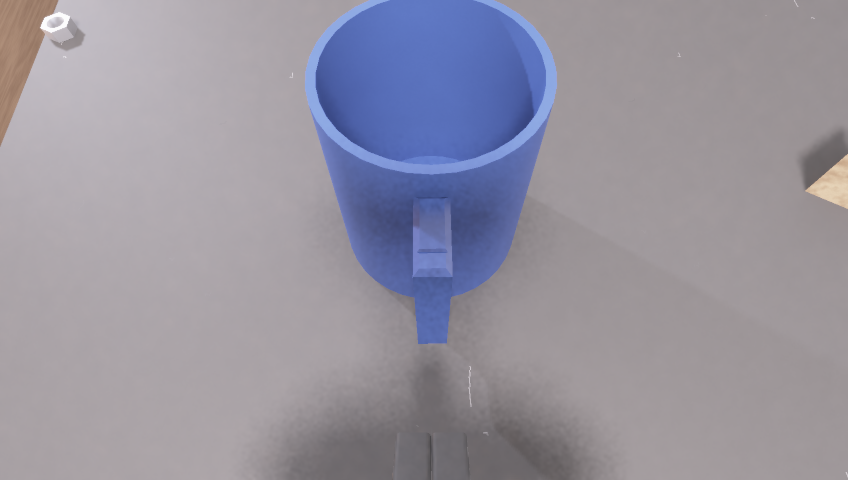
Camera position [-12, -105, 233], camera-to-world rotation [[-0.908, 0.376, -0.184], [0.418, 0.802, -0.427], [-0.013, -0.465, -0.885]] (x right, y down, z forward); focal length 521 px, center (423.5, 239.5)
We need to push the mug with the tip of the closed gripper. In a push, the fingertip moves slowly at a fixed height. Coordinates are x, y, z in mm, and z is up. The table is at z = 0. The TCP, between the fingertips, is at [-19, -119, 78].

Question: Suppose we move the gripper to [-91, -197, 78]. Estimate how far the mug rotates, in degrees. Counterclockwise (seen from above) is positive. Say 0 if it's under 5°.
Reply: 29

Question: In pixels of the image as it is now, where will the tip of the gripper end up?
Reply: [521, 154]
